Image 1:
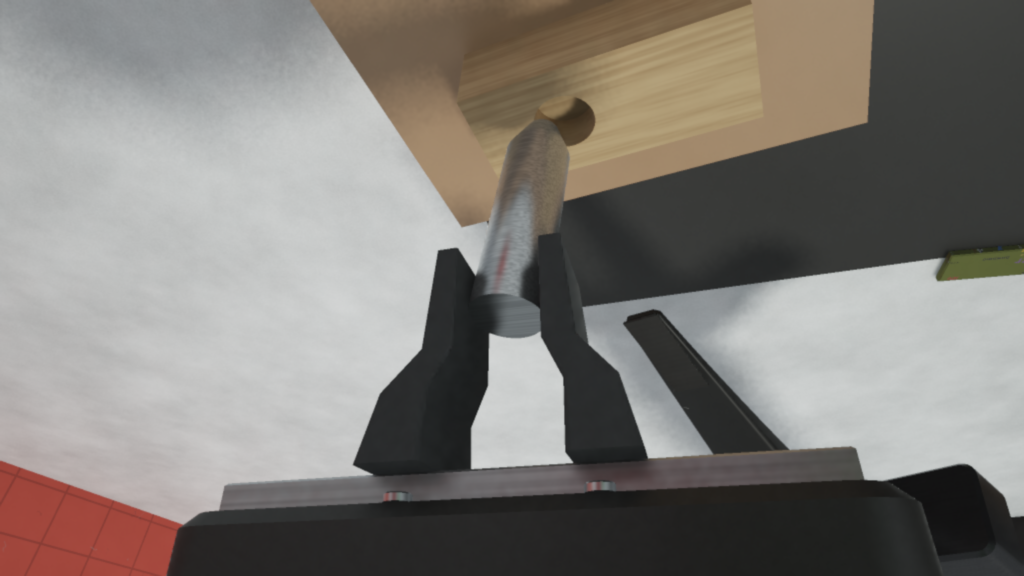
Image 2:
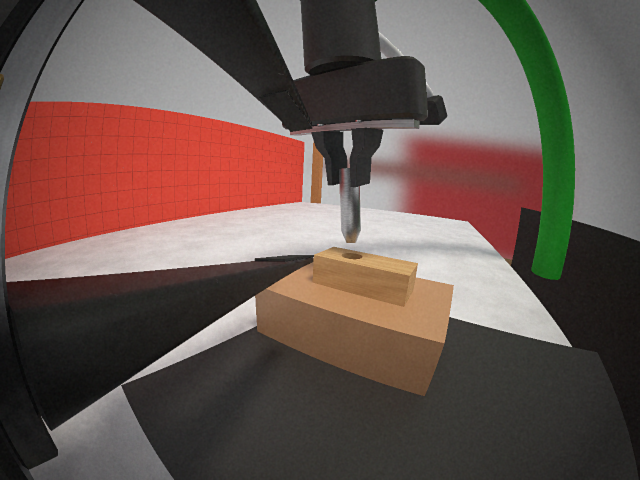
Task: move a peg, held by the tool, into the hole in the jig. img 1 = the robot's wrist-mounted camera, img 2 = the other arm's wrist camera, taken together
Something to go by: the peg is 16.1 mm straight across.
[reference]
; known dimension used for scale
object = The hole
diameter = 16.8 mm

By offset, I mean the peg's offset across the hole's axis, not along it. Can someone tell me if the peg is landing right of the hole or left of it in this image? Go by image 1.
It's landing left of it.

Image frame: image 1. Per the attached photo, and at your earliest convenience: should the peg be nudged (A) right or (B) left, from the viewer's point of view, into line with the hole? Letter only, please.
A

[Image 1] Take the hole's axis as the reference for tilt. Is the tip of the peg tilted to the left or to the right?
The tip is tilted to the right.

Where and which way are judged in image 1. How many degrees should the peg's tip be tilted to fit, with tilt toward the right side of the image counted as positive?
-7°
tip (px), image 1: [542, 132]
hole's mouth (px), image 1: [564, 122]
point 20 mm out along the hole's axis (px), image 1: [565, 171]
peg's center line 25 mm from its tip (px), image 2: [350, 211]
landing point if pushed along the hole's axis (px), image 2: [350, 253]
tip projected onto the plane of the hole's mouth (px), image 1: [543, 110]
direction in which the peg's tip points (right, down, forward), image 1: [0.16, -0.79, 0.59]
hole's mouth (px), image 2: [352, 256]
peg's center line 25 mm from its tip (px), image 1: [529, 200]

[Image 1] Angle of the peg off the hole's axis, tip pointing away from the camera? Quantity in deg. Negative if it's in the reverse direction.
-1

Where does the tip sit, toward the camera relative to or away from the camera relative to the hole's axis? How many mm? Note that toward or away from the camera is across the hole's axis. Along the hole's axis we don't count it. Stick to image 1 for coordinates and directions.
4.1 mm toward

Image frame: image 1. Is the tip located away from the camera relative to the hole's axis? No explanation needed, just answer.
no
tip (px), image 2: [351, 242]

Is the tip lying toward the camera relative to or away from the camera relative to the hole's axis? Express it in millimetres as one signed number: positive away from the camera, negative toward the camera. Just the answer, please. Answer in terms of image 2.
+7.0

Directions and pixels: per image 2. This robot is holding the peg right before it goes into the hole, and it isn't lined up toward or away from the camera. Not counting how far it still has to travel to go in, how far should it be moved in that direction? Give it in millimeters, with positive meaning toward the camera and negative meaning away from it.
+7.0 mm
